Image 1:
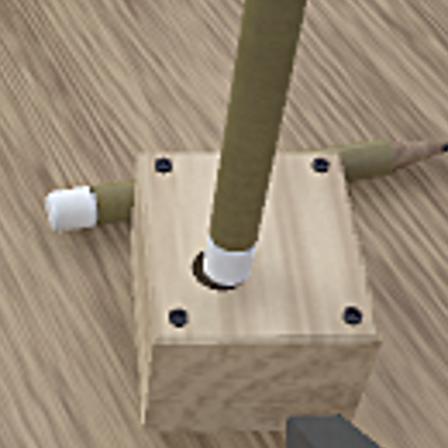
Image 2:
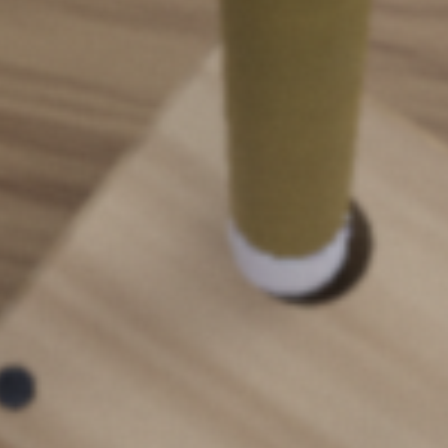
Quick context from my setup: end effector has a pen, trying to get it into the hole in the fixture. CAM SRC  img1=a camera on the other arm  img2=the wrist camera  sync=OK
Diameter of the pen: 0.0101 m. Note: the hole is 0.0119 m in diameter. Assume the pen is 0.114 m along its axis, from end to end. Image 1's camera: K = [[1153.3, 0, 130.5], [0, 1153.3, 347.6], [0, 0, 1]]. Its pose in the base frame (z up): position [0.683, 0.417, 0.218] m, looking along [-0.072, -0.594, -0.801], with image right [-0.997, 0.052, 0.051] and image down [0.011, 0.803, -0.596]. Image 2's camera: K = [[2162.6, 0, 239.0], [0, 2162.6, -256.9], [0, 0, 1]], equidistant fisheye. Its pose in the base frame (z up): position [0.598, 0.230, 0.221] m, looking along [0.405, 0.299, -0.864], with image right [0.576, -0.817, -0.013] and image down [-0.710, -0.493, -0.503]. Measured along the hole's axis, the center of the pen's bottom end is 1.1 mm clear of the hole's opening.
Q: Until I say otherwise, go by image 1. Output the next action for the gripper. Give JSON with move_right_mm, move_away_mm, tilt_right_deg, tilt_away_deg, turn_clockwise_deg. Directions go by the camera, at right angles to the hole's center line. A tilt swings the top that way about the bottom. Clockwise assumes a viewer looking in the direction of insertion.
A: {"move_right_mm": -1.5, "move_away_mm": 0.9, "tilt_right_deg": 0, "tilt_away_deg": 0, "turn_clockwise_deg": 0}

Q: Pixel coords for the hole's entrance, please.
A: [219, 268]

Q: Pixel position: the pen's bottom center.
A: [226, 269]

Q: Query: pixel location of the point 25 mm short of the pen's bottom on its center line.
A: [242, 185]

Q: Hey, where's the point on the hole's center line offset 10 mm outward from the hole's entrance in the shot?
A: [225, 236]

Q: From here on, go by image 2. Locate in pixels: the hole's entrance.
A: [307, 243]

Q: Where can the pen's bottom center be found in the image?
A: [288, 243]

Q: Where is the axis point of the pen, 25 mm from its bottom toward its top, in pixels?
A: [291, 150]

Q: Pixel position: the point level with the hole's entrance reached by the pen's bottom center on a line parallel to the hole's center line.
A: [288, 246]

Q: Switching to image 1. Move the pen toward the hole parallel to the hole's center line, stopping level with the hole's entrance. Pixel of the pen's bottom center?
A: [226, 273]
